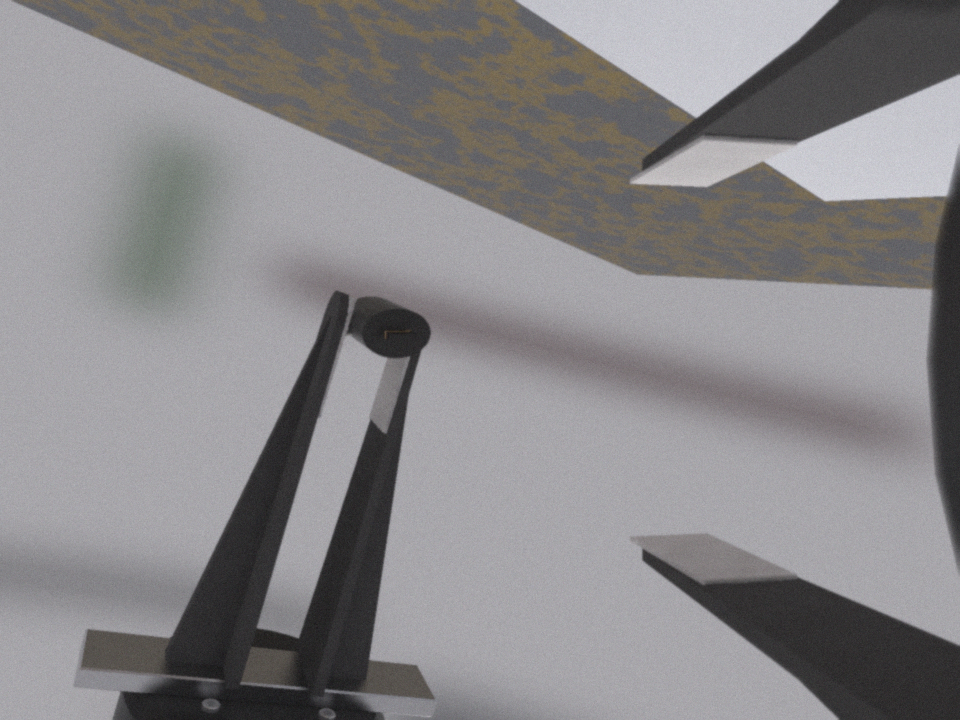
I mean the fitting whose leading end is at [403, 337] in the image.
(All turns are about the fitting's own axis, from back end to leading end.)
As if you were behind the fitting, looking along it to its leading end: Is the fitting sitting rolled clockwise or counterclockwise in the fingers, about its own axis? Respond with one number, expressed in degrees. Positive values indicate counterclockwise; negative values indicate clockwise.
-16.3
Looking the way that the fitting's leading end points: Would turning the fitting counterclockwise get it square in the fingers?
Yes
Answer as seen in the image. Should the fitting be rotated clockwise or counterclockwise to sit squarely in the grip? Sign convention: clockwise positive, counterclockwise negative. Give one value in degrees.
16.3
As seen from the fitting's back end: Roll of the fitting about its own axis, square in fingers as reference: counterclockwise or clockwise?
Clockwise
